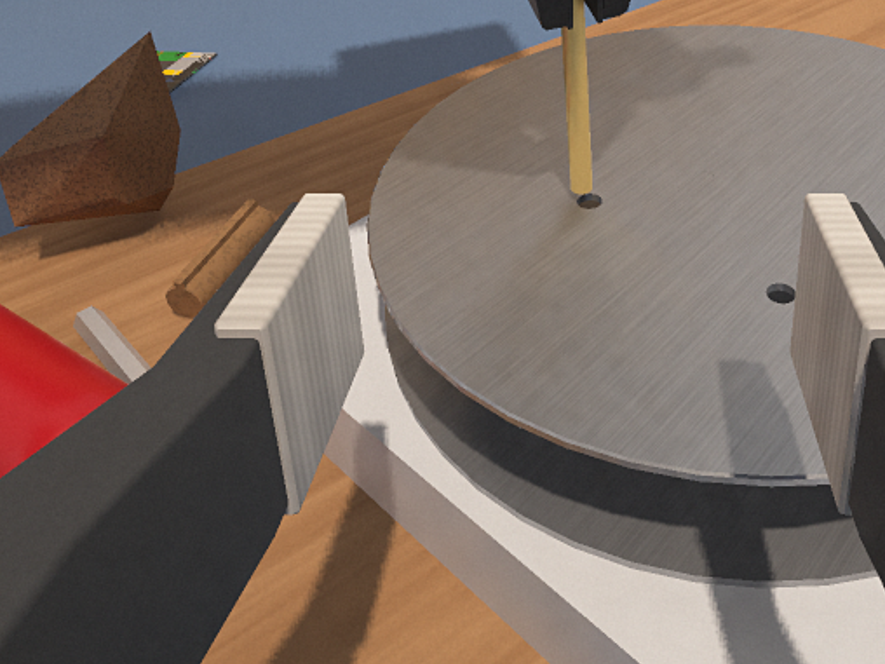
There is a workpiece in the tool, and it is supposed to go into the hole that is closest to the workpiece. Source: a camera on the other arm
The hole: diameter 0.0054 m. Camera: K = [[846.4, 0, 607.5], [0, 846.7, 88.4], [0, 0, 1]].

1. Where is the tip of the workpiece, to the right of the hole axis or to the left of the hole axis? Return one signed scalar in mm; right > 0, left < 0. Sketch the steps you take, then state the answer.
Tip at (581, 188), hole at (589, 201)
Gap along the axis ≈ 2.2 mm
Pushed straight in, it lands at (582, 197)
Its miss has a component of 7.1 px left
Scale that way ≈ 4.69 px/mm
Offset = 7.1 / 4.69 = 1.5 mm
Answer: -1.5
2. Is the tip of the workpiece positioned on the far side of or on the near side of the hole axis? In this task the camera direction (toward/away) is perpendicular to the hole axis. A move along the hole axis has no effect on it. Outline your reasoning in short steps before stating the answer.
Tip at (581, 188), hole at (589, 201)
Gap along the axis ≈ 2.2 mm
Pushed straight in, it lands at (582, 197)
Its miss has a component of 4.5 px to the far side
Scale that way ≈ 2.77 px/mm
Offset = 4.5 / 2.77 = 1.6 mm
Answer: Far side
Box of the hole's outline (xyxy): [576, 193, 602, 208]
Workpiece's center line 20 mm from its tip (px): (577, 107)
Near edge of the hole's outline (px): (589, 208)
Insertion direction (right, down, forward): [0.03, 0.88, 0.48]
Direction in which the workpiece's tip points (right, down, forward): [0.03, 0.88, 0.48]
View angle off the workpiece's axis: 55°
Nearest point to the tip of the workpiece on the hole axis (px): (589, 192)
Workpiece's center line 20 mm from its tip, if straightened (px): (577, 107)
